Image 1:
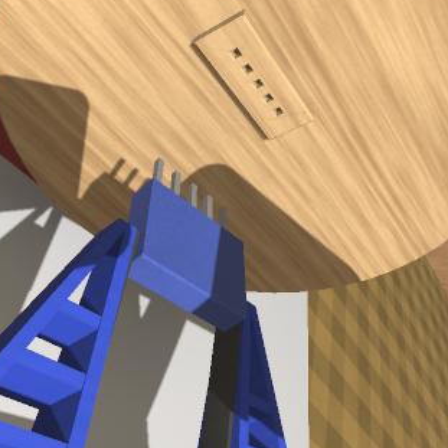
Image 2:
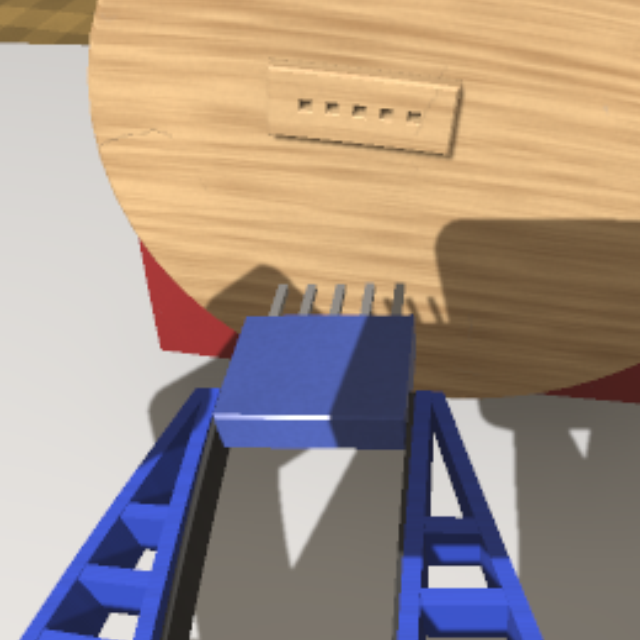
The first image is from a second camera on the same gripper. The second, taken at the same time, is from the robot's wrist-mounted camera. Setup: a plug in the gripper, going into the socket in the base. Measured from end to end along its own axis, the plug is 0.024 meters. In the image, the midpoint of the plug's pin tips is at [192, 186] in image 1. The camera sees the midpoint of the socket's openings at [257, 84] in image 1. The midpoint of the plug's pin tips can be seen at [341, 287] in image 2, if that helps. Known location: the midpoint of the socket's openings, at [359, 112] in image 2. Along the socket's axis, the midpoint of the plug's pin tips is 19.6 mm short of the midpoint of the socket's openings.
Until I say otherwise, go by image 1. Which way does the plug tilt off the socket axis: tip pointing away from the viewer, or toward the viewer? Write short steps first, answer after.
If it were straight, the plug would be seen about 45° from end-on
It's seen about 38° from end-on
Its back end leans 45 - 38 = 7° toward the viewer, so its tip points away from the viewer
=> away

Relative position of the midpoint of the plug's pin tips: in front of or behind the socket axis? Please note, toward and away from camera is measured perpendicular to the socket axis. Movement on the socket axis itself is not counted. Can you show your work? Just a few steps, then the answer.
Image 1: tip at [192, 186], socket at [257, 84]
Image 2: tip at [341, 287], socket at [359, 112]
Let g be the gap along the axis, d the offset away from image 1's camera, and s the offset to the right in image 1
s ≈ -8.1 mm
In image 1 it looks 17.6 mm out along the axis: 0.55 g + 0.84 d + 0.06 s = 17.6
In image 2 it looks 2.7 mm across the axis (right is positive): 0.82 d + 0.57 s = 2.7
Solving: g = 19.3 mm, d = 8.9 mm
=> behind

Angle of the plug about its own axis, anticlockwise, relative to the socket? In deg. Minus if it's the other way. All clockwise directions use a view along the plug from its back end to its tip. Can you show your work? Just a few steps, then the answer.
Across its tip, its midline runs from [157, 159] to [224, 210]
Matched to the socket, that would run from [162, 155] to [219, 213]
So it's rolled about 9° anticlockwise
=> 9

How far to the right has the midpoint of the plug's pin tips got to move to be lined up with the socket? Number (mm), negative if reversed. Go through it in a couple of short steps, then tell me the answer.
Tip at [192, 186], socket at [257, 84]
Gap along the axis ≈ 19.6 mm
Pushed straight in, it lands at [207, 115]
Its miss has a component of 44.3 px to the left
Scale that way ≈ 5.44 px/mm
Offset = 44.3 / 5.44 = 8.1 mm
=> 8.1
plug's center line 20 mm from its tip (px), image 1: [188, 276]
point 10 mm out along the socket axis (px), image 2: [348, 156]
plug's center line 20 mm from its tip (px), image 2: [315, 406]
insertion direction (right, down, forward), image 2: [0.00, -0.72, 0.69]
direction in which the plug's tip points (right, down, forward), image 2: [-0.01, -0.61, 0.79]
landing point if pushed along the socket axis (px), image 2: [361, 187]

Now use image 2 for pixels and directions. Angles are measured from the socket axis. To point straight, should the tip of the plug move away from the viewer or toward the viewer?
toward
